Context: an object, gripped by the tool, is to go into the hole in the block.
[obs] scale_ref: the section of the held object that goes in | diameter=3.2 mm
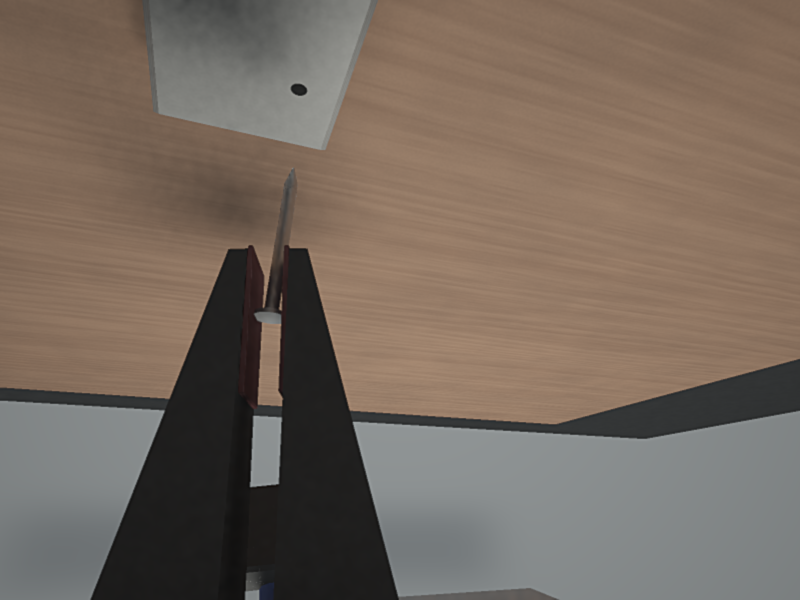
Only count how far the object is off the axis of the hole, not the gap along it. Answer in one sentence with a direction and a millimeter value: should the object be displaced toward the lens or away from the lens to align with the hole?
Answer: It should be displaced 3.4 mm toward the lens.
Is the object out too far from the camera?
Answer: Yes
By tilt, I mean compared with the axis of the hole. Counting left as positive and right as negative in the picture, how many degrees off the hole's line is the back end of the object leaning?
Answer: 3°
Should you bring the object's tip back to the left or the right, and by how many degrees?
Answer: The left, 3°
